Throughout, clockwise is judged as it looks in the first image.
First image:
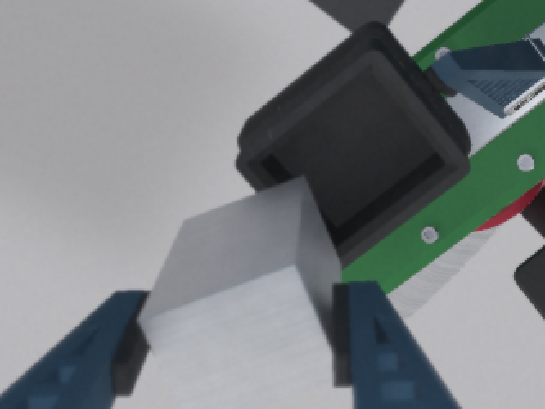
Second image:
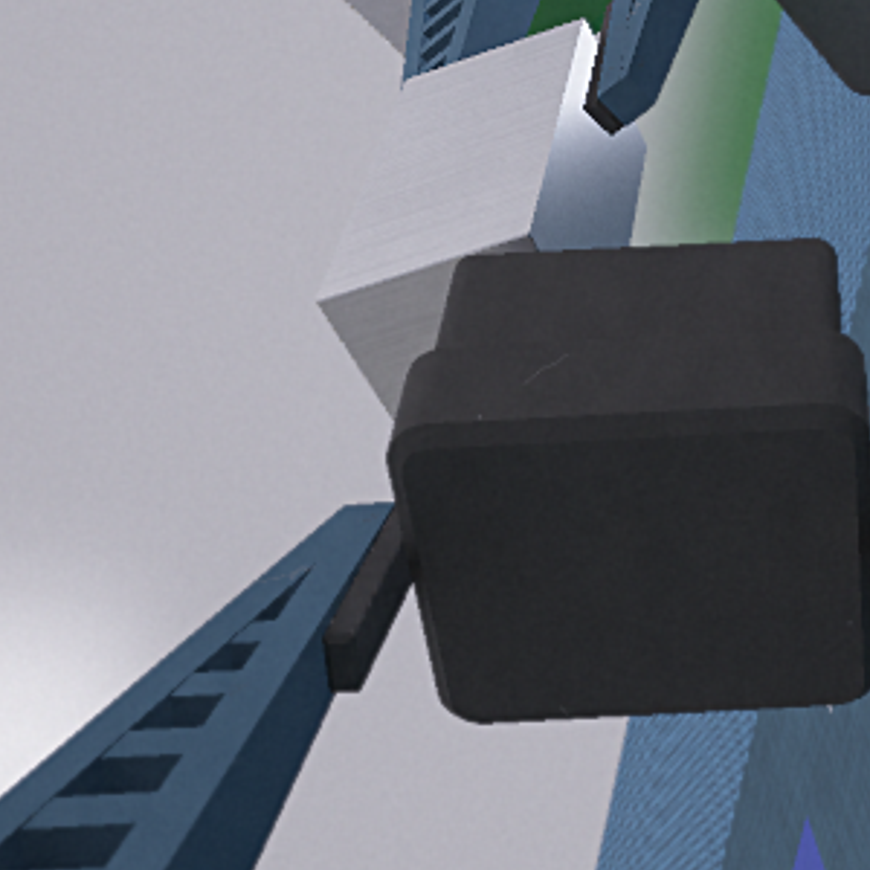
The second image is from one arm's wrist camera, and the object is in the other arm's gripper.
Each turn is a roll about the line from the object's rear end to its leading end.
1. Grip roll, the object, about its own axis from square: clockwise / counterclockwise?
counterclockwise
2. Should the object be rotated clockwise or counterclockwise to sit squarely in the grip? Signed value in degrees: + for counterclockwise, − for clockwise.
-19
